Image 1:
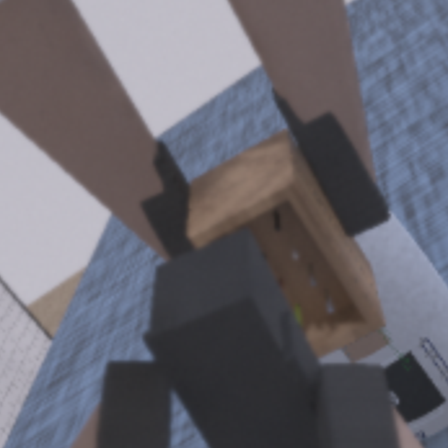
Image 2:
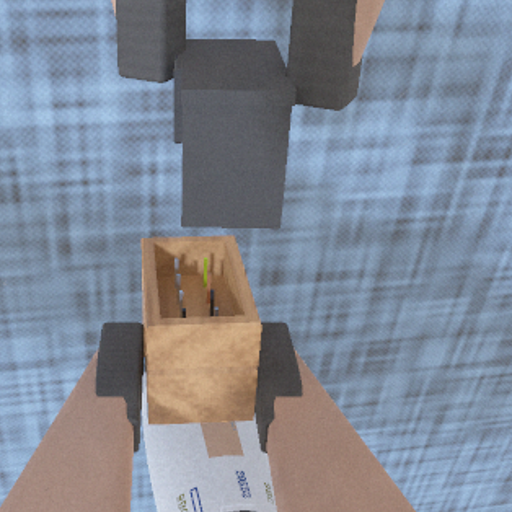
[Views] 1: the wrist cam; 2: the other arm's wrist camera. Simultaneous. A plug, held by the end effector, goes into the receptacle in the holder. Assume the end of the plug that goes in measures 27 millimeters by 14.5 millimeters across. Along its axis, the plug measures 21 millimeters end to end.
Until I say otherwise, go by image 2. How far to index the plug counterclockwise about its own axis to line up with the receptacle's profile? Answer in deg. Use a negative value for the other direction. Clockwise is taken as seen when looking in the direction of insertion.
5
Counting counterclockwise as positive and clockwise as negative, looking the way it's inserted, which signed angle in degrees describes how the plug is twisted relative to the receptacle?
-5°
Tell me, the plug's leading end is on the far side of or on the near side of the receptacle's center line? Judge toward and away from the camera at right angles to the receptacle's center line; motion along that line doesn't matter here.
Near side
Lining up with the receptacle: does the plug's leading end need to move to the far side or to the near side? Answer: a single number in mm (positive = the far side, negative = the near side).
9
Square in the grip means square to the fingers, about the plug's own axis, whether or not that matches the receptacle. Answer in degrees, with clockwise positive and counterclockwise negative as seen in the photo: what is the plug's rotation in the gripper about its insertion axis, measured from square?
-27°
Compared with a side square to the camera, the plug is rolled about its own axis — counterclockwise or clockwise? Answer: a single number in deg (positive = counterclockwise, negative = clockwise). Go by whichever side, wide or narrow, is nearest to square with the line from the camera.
3
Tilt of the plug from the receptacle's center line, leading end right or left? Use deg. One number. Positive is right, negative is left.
0
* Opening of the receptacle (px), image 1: (289, 283)
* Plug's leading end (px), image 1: (242, 319)
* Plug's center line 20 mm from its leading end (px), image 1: (245, 398)
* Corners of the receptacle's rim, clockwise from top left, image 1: (208, 241), (287, 198), (367, 322), (291, 360)
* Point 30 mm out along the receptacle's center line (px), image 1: (301, 386)
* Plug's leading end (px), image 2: (227, 190)
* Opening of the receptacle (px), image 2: (195, 275)
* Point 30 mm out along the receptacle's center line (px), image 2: (199, 125)
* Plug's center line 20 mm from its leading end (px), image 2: (233, 67)
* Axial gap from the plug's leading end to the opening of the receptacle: 22 mm
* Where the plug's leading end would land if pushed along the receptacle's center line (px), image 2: (221, 304)
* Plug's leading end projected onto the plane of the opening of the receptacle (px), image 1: (239, 247)
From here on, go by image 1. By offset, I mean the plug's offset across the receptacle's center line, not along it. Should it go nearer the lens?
No
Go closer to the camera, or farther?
Farther.
